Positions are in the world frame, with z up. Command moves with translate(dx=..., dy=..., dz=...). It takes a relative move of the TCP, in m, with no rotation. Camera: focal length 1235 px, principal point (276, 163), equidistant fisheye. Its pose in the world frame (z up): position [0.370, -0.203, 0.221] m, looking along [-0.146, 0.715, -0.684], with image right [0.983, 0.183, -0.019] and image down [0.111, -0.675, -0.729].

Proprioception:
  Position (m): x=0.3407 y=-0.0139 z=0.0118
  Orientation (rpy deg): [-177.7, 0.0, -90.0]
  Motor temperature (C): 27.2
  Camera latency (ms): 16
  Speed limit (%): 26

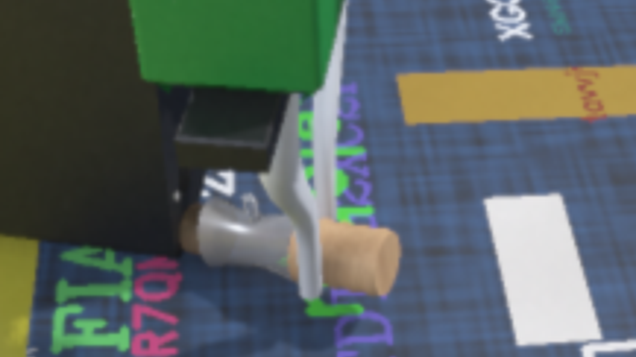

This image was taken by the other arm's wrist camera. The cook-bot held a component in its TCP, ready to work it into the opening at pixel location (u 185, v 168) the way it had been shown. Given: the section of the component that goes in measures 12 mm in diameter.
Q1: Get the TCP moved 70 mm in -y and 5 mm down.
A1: translate(dx=0.0000, dy=-0.0700, dz=-0.0050)
